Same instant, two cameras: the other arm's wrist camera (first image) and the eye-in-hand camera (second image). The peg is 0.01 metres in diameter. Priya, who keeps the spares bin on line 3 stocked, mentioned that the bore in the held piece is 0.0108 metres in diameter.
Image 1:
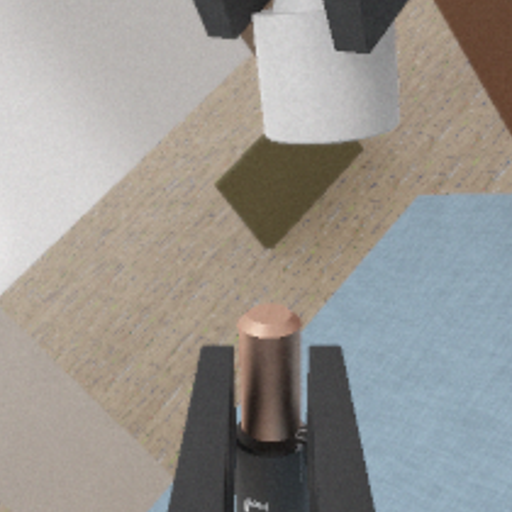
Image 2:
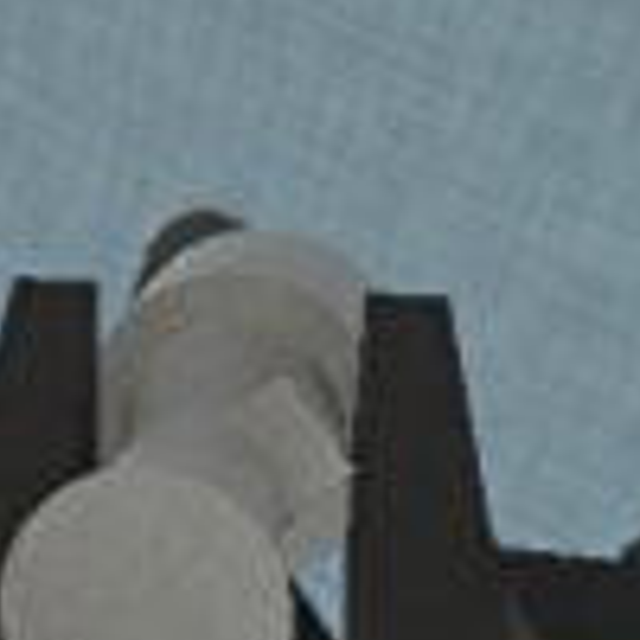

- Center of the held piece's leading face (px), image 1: [332, 128]
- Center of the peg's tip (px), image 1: [269, 313]
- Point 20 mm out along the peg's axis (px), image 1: [268, 193]
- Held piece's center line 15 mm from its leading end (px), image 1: [323, 21]
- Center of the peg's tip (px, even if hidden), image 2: [189, 383]
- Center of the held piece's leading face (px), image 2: [264, 367]
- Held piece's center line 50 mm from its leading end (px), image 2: [147, 605]
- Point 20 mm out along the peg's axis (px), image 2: [181, 448]
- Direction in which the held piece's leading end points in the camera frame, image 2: [0.14, -0.11, 0.98]
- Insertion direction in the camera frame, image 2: [0.02, -0.11, 0.99]
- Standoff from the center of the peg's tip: 28.5 mm
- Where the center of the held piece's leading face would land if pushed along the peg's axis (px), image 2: [261, 287]
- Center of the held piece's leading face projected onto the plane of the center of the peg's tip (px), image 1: [328, 302]

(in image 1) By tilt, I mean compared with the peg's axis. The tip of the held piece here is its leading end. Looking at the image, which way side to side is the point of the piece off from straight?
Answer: Right

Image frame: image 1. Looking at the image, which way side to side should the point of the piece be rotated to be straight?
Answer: Left

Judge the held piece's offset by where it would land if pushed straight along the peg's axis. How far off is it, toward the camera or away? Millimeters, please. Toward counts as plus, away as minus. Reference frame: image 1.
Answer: -4.0 mm

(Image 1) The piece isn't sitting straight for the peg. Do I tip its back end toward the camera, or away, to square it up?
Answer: Toward

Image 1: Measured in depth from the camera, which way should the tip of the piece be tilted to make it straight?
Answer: Away from the camera

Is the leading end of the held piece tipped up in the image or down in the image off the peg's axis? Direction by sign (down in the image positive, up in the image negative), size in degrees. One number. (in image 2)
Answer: 0
